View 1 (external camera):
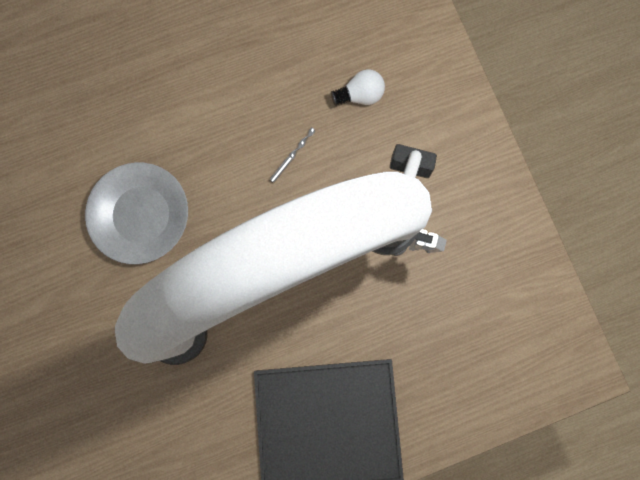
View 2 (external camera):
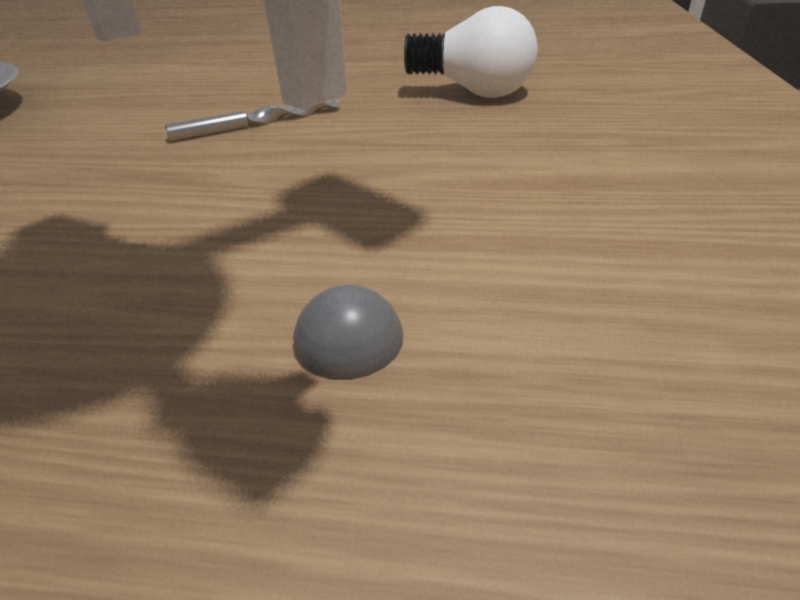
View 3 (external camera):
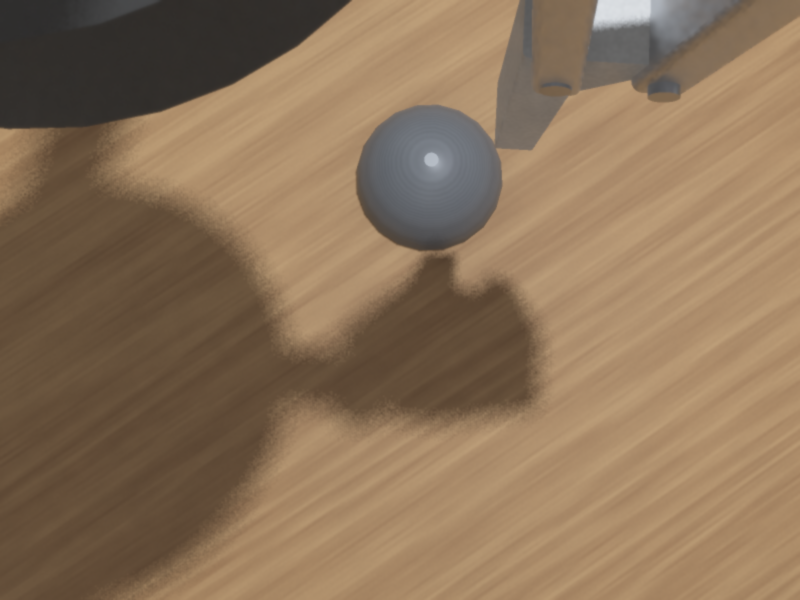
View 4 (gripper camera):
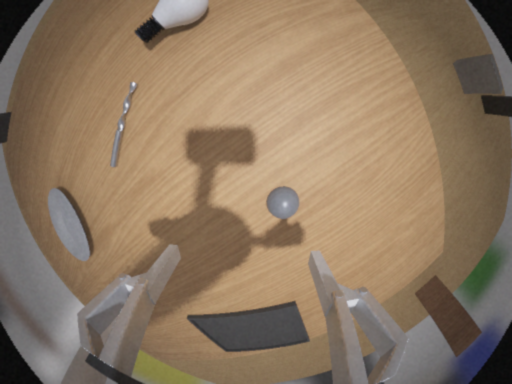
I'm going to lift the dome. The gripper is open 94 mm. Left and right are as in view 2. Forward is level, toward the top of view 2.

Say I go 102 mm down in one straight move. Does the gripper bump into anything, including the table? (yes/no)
yes
